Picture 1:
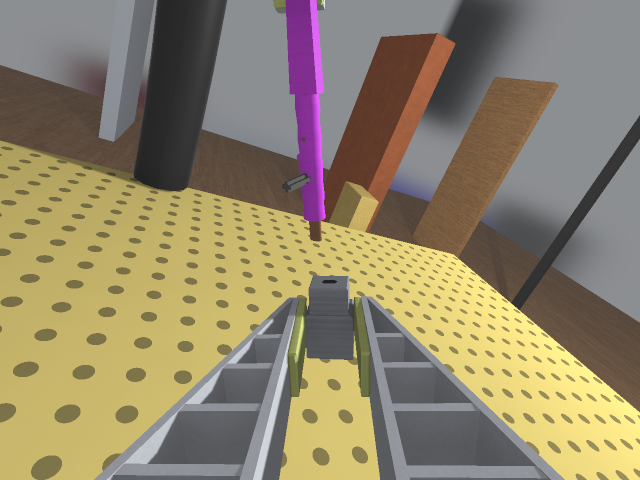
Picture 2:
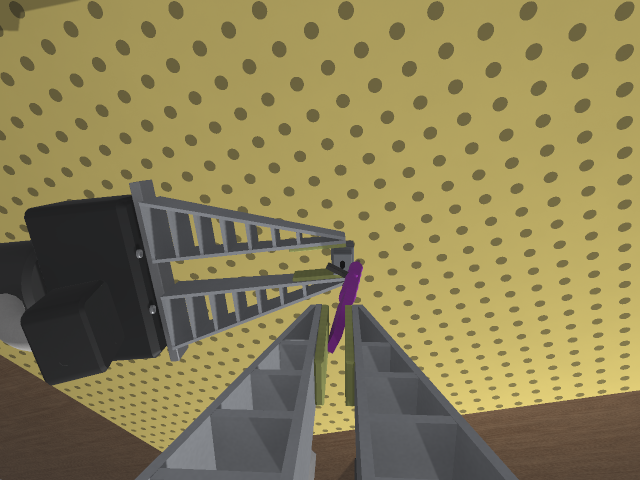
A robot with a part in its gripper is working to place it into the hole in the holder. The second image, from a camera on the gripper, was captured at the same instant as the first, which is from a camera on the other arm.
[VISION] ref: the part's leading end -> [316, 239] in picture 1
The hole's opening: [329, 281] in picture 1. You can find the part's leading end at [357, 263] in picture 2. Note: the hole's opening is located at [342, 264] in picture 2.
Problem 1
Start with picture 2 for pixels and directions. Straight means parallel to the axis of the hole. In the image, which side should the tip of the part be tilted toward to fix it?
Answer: Left

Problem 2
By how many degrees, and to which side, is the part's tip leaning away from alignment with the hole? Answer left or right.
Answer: 8 degrees, right

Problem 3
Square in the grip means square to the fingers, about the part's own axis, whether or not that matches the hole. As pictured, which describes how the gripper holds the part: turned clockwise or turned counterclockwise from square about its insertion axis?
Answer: It's held turned clockwise from square.

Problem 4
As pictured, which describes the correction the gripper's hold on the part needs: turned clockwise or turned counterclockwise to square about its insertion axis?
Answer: It needs to be turned counterclockwise.

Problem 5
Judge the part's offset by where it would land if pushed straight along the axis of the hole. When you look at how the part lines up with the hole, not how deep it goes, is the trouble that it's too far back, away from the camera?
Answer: No

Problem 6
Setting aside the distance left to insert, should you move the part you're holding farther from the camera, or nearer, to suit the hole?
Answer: Farther

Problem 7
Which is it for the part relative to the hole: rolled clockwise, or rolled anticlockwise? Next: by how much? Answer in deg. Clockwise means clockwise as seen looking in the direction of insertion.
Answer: Hard to tell from this view: probably between 31° clockwise and 0°. I'd look again from closer, or from another side.
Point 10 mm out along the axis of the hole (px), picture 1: [328, 252]
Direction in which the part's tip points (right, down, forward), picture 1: [0.05, 0.90, 0.43]
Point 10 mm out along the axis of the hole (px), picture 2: [342, 270]
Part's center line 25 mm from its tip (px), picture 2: [352, 280]
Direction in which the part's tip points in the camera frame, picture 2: [0.20, -0.25, 0.95]
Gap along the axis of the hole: 12 mm
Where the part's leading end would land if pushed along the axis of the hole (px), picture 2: [356, 256]
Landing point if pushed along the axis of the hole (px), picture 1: [317, 272]
